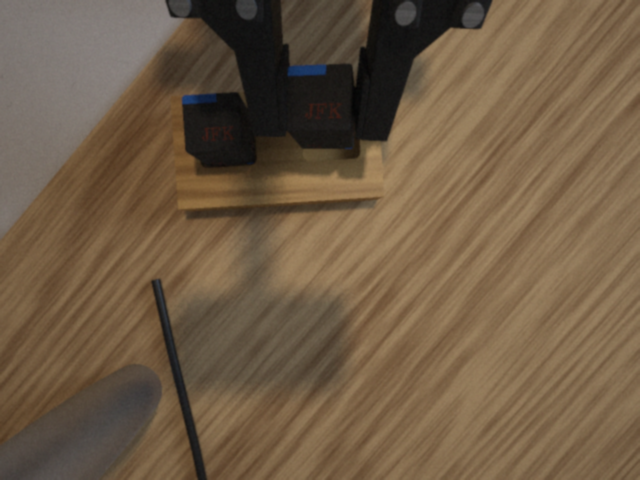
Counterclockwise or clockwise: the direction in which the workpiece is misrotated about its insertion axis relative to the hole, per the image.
clockwise
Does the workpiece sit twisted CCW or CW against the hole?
It sits twisted 6° CW.
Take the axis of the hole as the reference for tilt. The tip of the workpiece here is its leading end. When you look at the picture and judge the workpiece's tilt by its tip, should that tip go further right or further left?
The tip should go further left.
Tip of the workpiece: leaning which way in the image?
Right
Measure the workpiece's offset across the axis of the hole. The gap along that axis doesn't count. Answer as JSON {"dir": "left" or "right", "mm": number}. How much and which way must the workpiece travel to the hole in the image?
{"dir": "right", "mm": 1.6}
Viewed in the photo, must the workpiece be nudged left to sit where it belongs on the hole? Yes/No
No
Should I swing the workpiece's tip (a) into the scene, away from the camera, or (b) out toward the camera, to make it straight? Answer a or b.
b
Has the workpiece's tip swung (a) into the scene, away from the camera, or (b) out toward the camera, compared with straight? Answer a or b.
a
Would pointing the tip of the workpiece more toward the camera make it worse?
No
